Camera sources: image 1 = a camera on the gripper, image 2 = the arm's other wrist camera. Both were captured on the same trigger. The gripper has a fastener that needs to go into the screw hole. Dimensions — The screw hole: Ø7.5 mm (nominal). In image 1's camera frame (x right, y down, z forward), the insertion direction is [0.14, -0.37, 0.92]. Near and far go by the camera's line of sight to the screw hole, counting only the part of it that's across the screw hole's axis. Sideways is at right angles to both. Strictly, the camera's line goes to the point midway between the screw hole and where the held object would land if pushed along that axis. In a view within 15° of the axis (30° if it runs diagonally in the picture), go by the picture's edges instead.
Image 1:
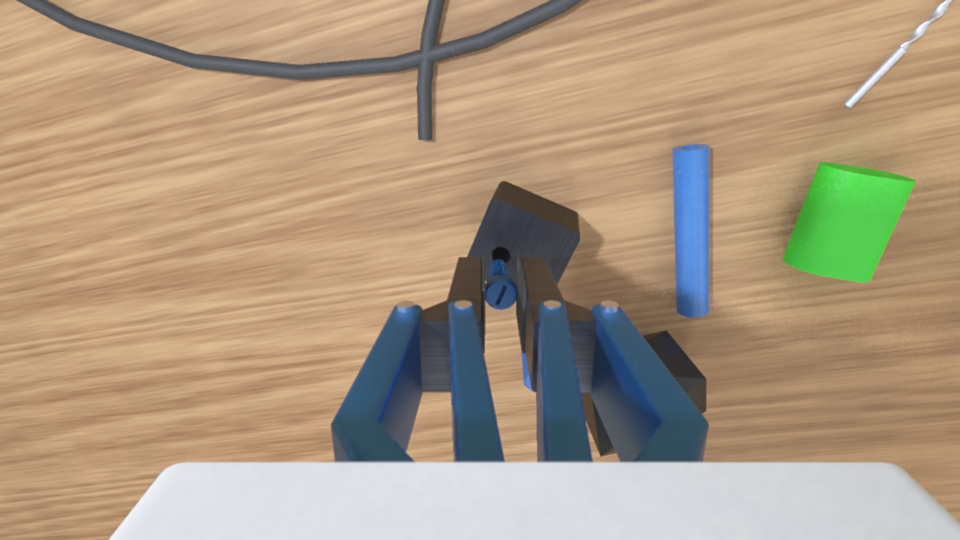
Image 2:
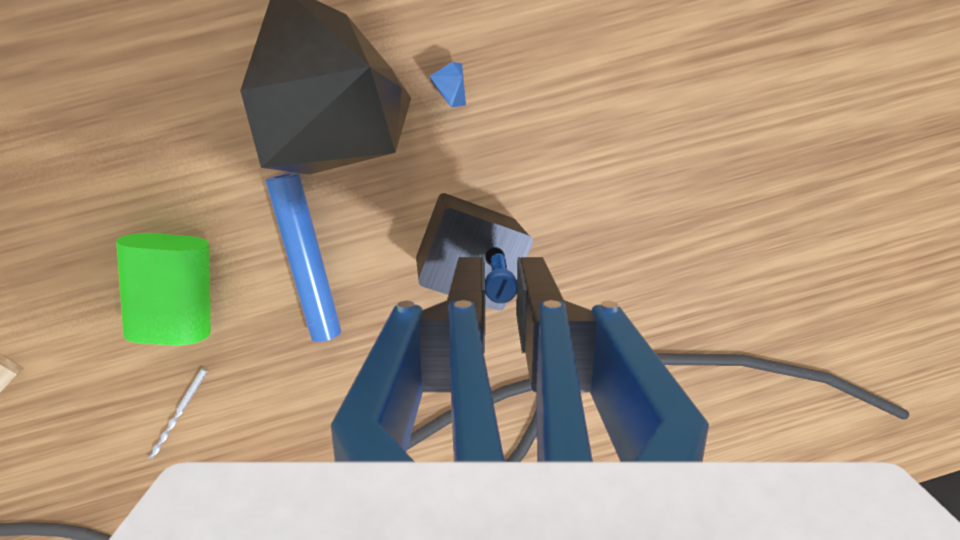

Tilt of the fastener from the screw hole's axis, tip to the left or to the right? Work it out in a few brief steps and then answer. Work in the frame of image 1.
Tip at x=498, y=266
20 mm back along its center line: x=500, y=285
If it were straight, that would be at x=492, y=286
The difference has a component of 7.3 px to the right
At about 2.78 px/mm, that's 7.3 / 2.78 = 2.6 mm
Its back end leans asin(2.6 / 20) = 7° that way, so its tip points to the left
Answer: left
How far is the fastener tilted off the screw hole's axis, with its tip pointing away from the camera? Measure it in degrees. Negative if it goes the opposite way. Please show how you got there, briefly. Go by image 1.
If it were straight, the fastener would be seen about 23° from end-on
It's seen about 20° from end-on
Its back end leans 23 - 20 = 3° nearer to the camera, so its tip points further from the camera
Answer: 3
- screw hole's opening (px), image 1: x=500, y=256
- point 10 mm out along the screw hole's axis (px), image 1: x=497, y=265
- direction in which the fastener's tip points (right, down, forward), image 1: [0.00, -0.35, 0.94]
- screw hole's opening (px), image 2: x=494, y=256
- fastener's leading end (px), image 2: x=498, y=260
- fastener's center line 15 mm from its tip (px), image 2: x=499, y=274
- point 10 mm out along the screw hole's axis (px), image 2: x=499, y=264
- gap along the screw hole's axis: 8.3 mm
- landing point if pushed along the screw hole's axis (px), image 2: x=494, y=254
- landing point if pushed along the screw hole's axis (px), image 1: x=500, y=258
